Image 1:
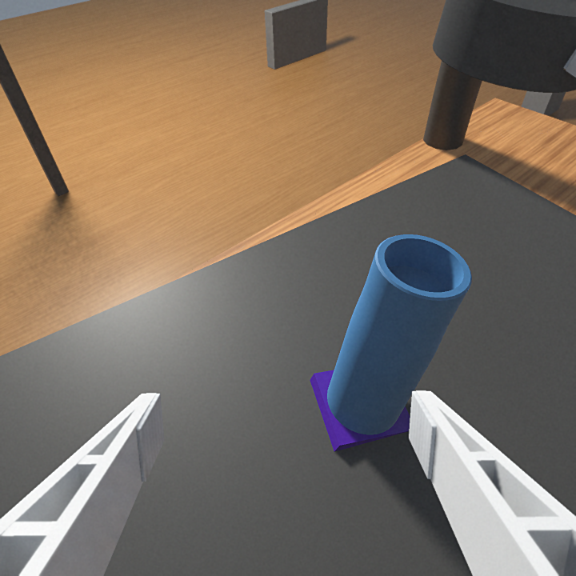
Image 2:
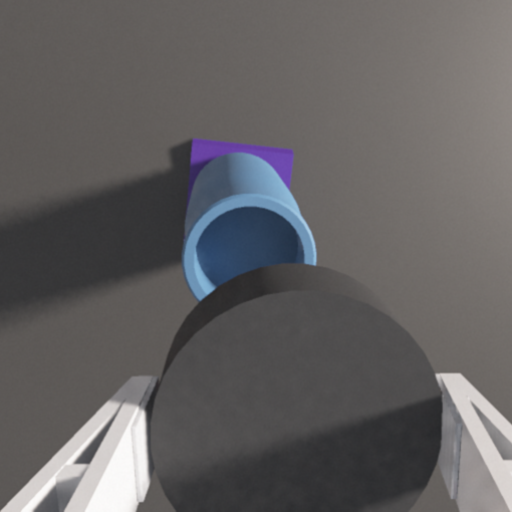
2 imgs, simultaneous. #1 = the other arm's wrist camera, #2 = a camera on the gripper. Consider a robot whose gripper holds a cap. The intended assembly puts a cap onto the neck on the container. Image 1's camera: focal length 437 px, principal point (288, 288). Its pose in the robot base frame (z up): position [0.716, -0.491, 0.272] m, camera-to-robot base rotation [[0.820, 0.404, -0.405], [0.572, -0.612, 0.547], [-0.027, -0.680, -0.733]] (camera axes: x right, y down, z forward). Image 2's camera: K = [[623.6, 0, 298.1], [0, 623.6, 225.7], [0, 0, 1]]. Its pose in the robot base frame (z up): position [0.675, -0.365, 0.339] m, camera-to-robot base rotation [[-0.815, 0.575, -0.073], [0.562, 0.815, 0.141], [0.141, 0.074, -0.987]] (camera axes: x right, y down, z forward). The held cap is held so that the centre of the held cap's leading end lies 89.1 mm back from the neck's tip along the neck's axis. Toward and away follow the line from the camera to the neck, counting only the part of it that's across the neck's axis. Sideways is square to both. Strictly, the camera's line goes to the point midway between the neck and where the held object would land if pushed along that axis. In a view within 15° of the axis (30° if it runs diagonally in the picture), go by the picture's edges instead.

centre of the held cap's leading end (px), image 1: (508, 59)
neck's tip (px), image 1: (423, 263)
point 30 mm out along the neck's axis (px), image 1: (446, 211)
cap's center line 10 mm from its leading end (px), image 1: (522, 26)
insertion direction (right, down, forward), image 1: [-0.11, 0.70, 0.70]
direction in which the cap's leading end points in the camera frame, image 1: [-0.08, 0.68, 0.73]
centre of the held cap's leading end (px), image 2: (290, 384)
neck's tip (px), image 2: (249, 260)
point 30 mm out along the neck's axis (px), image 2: (255, 287)
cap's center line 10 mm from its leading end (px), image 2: (295, 407)
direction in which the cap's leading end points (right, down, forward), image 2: [-0.10, -0.17, 0.98]
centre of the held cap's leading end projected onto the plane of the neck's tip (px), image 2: (261, 265)
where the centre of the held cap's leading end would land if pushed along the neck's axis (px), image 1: (422, 257)
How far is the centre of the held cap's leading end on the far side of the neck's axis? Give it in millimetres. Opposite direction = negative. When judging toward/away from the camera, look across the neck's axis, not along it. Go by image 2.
3
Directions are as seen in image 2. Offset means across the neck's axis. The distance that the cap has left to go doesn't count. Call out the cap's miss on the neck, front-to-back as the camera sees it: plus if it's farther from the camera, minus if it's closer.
+3 mm
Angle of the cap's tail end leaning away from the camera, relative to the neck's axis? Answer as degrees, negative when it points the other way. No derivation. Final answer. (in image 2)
-3
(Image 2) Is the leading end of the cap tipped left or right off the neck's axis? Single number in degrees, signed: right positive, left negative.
1
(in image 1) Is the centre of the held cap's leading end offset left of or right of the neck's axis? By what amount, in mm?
left, 2 mm
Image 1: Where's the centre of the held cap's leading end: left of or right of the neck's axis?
left
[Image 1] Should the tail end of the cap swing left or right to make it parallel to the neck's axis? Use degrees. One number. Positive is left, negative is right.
-1
